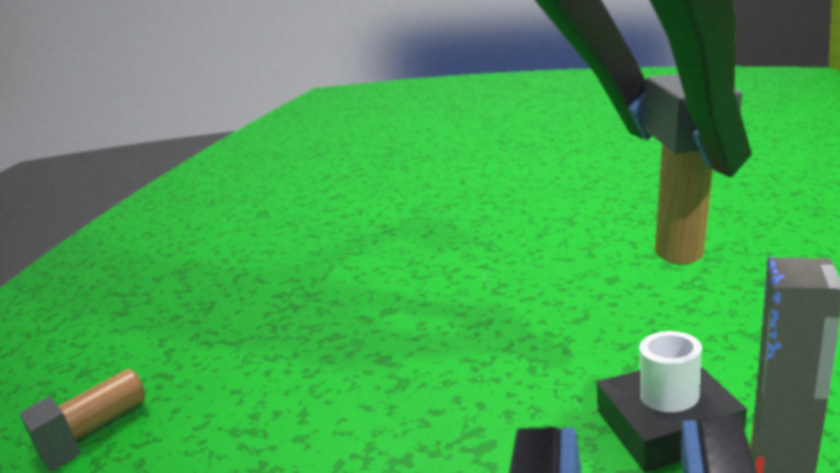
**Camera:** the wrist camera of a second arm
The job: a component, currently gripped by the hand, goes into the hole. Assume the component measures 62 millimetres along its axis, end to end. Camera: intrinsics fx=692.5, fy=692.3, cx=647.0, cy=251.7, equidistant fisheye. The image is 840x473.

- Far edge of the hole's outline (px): [671, 334]
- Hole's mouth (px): [670, 346]
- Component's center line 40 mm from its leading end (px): [688, 149]
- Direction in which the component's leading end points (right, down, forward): [-0.05, 0.86, 0.51]
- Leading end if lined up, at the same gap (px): [672, 252]
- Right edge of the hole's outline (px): [694, 346]

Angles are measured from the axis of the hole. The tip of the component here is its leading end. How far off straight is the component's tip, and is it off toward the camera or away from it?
8°, away from the camera

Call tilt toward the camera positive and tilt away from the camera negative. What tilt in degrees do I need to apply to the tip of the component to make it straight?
+8°
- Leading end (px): [678, 255]

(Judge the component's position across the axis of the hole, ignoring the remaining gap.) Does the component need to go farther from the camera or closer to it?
Farther from the camera, by 2.3 mm.
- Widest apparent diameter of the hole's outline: 47 px
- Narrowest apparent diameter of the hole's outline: 24 px
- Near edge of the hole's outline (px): [670, 358]

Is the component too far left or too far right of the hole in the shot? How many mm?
Right, 2.3 mm

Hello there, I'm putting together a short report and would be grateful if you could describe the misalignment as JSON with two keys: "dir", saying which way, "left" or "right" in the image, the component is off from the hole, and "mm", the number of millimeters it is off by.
{"dir": "right", "mm": 2.3}
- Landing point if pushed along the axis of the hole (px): [676, 349]

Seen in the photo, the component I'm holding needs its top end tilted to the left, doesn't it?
Yes

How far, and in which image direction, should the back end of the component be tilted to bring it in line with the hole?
3° to the left
